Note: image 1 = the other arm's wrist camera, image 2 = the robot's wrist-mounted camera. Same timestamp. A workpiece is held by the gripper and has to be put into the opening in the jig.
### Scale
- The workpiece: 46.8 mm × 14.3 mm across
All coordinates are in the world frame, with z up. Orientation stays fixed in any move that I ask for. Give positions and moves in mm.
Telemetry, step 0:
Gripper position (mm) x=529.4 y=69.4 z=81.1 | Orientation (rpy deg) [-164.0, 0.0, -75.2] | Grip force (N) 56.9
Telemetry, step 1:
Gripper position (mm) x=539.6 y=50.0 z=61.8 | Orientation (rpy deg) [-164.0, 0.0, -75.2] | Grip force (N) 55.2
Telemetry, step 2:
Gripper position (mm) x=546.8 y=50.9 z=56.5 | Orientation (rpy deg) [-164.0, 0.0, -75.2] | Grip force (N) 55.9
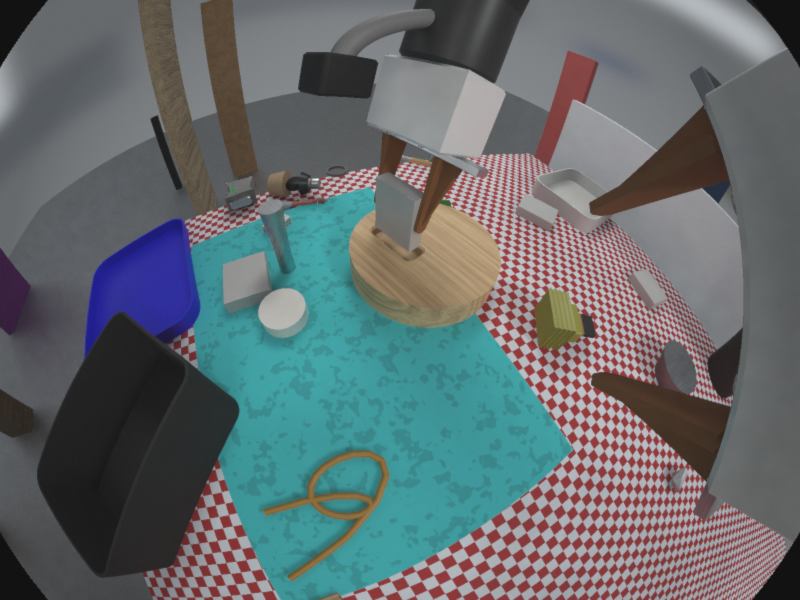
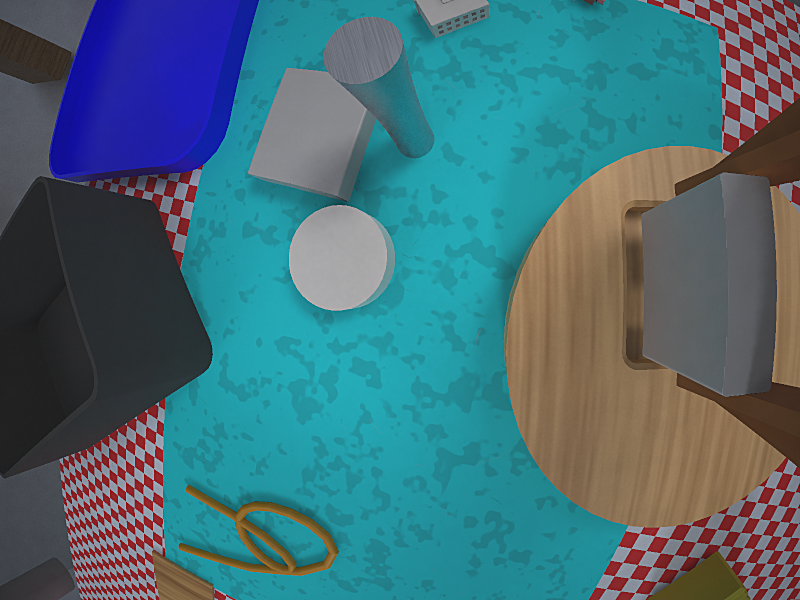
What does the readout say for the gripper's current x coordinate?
546.8 mm
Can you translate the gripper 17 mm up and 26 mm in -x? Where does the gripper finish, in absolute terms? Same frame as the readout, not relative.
x=520.8 y=50.9 z=73.5
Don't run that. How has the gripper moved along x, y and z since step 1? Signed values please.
x=7.2 y=0.9 z=-5.3
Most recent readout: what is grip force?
55.9 N
